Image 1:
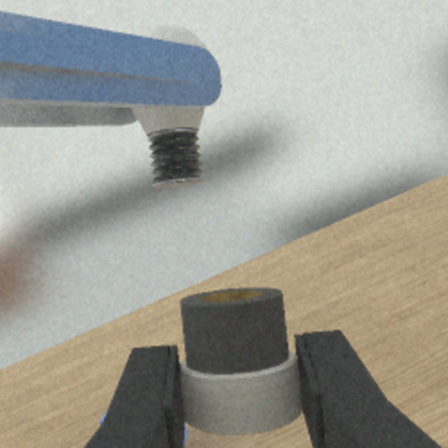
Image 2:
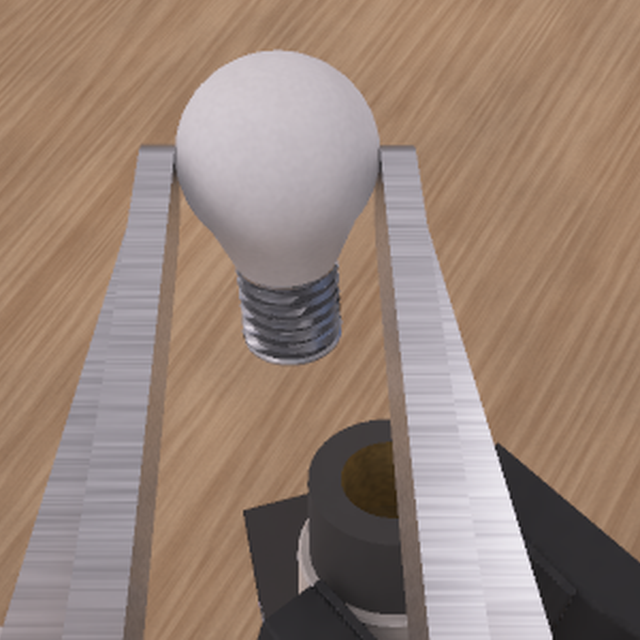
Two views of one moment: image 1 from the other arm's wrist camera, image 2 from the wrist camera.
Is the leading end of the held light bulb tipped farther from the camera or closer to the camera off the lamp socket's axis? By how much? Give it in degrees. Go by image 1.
closer, 3°
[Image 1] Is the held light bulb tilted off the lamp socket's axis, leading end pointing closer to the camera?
yes
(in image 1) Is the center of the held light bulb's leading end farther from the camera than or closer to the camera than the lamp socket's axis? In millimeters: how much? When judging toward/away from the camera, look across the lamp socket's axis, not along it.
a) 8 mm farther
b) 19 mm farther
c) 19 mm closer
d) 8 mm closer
a
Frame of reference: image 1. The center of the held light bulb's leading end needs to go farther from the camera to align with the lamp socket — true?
no
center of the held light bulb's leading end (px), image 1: (178, 185)
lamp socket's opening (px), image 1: (230, 296)
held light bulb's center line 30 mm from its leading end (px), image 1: (164, 57)
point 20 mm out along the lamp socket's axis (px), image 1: (220, 200)
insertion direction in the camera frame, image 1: [0.10, 0.99, -0.06]
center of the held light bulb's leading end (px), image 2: (293, 335)
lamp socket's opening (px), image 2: (391, 478)
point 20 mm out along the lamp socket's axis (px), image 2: (394, 361)
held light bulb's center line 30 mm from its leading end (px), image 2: (274, 120)
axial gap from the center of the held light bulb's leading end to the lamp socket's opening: 25 mm
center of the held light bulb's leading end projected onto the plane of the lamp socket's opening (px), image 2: (297, 481)
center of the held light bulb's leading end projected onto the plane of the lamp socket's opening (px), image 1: (190, 294)
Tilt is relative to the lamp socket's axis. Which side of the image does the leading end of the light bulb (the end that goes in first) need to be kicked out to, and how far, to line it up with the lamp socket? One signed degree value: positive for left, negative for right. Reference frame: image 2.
3°
